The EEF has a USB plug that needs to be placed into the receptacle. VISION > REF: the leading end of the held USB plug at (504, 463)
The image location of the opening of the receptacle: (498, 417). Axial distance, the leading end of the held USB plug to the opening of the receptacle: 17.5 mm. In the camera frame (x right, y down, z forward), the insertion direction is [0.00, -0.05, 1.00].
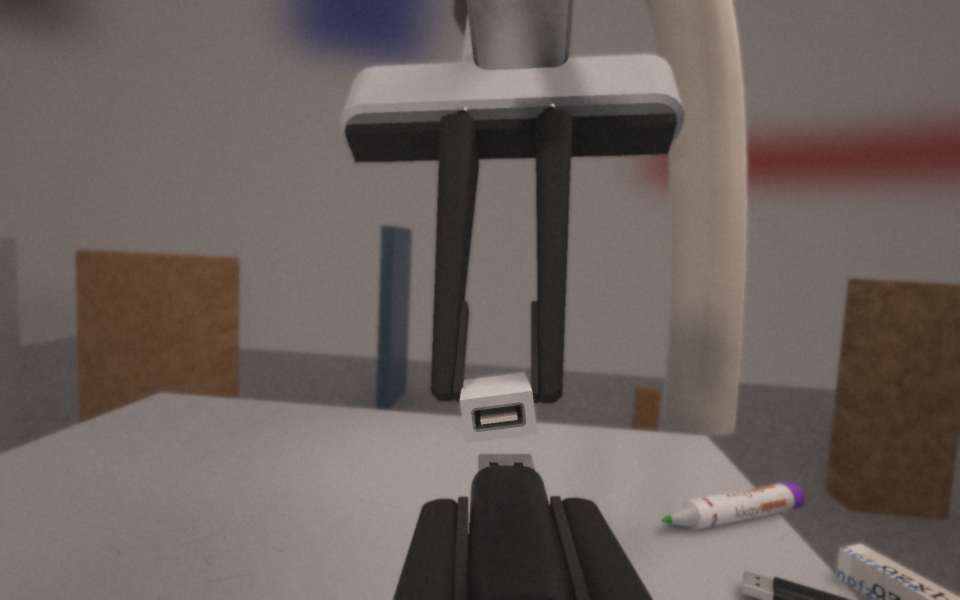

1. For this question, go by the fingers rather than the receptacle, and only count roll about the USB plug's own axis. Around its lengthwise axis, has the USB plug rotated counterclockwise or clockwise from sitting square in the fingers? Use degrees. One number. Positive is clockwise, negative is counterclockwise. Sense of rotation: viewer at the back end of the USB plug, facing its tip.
0.0
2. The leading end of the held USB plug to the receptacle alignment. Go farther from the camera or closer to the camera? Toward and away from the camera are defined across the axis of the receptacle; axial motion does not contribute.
Closer
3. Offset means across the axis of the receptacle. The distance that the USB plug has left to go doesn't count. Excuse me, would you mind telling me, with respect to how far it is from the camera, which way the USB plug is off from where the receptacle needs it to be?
Too far from the camera
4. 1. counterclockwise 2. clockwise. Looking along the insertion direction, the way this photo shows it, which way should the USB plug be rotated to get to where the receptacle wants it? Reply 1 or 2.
1
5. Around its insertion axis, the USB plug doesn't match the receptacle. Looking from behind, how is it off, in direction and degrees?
Clockwise by 7.5°
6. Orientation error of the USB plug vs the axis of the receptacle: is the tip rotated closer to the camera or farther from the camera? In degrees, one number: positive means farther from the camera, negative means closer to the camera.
-1.3
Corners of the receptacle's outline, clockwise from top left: (473, 410), (521, 404), (523, 423), (476, 429)
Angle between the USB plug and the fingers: 6.9°
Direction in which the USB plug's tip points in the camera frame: [0.00, -0.07, 1.00]
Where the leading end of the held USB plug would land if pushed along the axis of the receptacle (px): (501, 437)
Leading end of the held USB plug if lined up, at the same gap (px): (501, 439)
